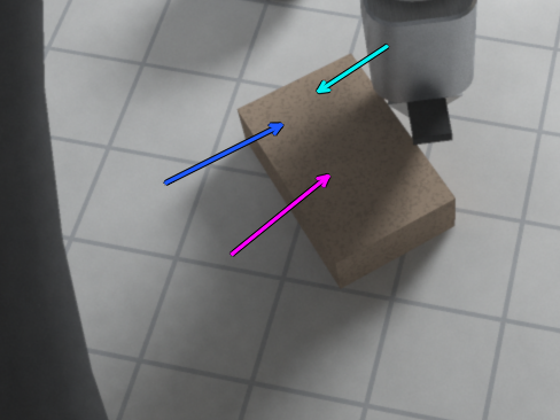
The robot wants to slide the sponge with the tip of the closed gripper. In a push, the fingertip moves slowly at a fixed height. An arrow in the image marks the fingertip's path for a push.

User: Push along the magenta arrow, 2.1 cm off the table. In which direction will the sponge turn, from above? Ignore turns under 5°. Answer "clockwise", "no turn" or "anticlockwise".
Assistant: no turn
